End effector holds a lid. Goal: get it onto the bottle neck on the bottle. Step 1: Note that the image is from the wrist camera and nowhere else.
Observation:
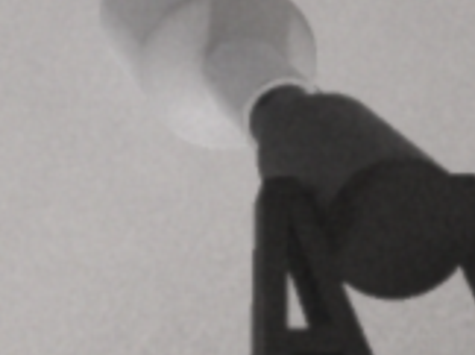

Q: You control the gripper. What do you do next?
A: It's lined up and straight, so guide it straight on.
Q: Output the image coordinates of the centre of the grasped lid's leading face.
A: (321, 153)
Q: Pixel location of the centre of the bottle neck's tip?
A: (286, 119)
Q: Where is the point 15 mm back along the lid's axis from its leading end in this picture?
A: (374, 205)
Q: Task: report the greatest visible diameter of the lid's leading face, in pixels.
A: 132
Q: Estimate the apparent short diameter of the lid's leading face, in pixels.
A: 121
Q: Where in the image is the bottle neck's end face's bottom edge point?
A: (283, 162)
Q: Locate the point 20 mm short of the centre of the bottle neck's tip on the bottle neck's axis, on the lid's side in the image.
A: (348, 180)
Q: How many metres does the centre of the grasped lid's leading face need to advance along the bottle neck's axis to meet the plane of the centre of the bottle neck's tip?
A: 0.0119 m
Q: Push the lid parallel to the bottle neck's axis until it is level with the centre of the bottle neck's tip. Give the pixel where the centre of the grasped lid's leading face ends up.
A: (286, 119)
